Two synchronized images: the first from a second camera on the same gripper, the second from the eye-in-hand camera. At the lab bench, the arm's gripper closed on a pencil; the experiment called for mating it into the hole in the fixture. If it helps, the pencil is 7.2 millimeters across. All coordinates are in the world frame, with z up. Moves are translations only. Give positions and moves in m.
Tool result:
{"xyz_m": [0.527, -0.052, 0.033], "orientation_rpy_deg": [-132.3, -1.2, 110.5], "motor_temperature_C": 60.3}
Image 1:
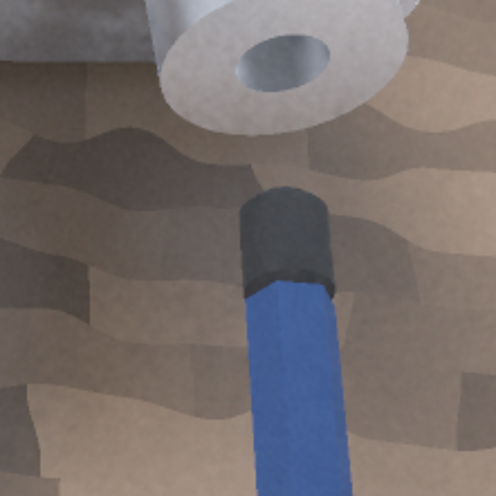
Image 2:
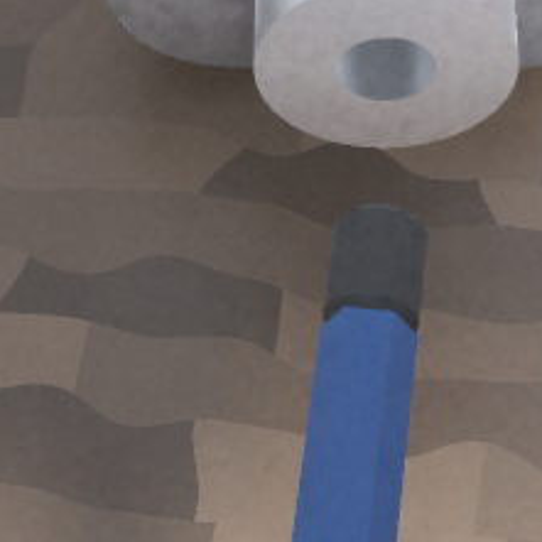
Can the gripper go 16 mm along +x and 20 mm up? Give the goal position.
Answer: [0.543, -0.052, 0.053]
